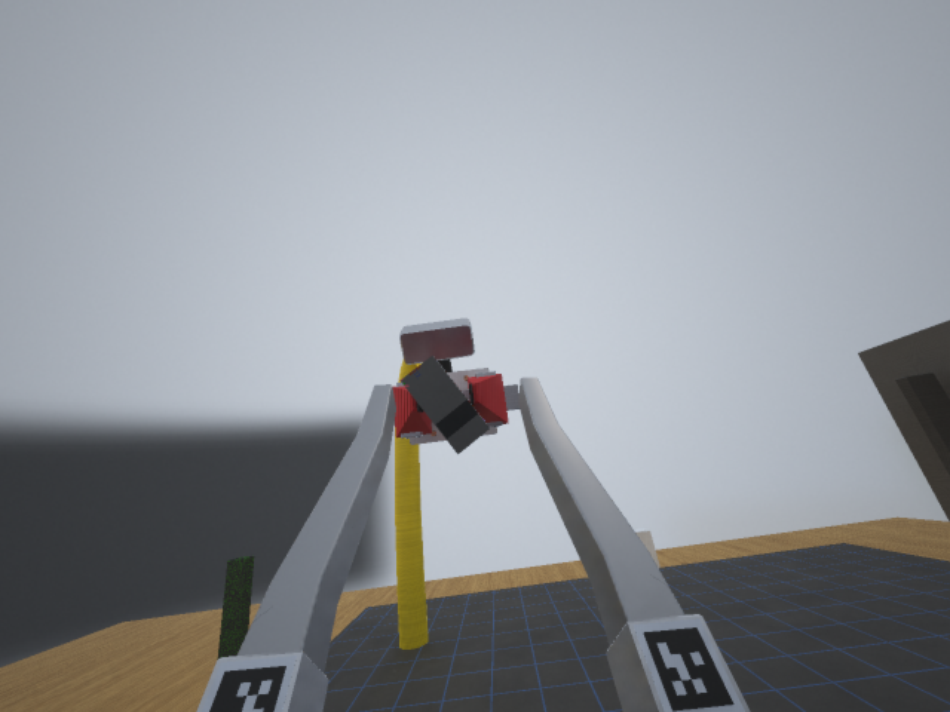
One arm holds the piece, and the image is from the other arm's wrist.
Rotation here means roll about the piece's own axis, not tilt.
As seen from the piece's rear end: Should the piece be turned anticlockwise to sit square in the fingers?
Yes
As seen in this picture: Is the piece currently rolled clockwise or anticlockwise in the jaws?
Anticlockwise
